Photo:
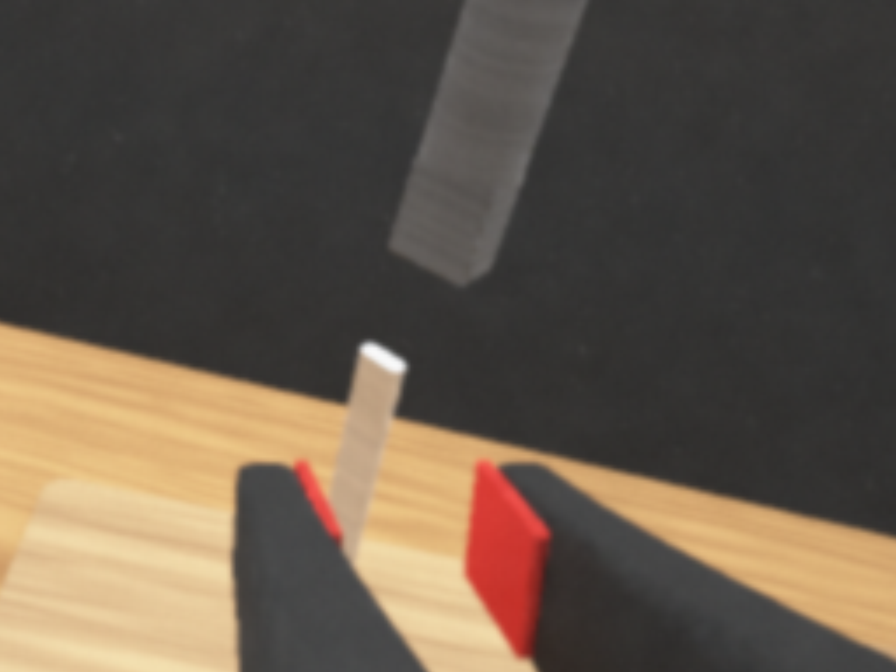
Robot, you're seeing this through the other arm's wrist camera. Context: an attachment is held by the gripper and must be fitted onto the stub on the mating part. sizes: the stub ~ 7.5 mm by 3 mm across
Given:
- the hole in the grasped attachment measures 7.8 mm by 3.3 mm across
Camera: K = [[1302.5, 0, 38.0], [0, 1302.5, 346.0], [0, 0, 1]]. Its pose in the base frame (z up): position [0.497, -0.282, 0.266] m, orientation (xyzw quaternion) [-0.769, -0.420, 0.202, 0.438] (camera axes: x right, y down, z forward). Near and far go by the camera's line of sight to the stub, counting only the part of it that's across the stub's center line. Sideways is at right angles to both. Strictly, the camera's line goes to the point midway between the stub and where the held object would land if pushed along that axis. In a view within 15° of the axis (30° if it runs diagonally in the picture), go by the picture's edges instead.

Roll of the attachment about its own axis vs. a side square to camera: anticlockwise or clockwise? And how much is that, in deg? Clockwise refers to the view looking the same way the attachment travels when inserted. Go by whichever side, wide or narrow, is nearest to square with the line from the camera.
Clockwise, 23°
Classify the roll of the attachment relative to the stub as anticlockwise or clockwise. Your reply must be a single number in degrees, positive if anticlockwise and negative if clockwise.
10
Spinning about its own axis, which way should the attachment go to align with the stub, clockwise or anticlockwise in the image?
It should go clockwise.
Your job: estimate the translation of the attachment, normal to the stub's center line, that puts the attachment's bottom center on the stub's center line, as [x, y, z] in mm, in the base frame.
[-3.2, -2.8, 0.0]
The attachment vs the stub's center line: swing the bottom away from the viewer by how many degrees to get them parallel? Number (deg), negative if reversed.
-2
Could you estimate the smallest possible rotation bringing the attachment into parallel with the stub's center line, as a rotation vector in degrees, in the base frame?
[0, -4, 0]
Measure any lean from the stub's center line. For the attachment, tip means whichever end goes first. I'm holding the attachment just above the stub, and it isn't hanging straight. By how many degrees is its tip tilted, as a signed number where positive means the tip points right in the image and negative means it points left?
-4°
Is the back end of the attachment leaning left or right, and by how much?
Right, 4°
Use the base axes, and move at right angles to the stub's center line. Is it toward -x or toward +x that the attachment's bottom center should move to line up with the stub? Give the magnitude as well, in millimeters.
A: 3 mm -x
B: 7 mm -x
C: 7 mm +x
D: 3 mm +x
A
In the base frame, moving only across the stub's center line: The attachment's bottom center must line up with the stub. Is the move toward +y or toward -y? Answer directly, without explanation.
-y
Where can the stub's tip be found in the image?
x=382, y=357
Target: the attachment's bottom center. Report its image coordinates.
x=438, y=259
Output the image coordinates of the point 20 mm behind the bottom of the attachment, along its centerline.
x=481, y=130
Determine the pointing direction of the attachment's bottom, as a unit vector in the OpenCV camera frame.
[-0.10, 0.81, 0.58]
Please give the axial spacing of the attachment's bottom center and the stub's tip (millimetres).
17 mm
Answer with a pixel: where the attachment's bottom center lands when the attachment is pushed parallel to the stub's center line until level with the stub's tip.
x=412, y=362
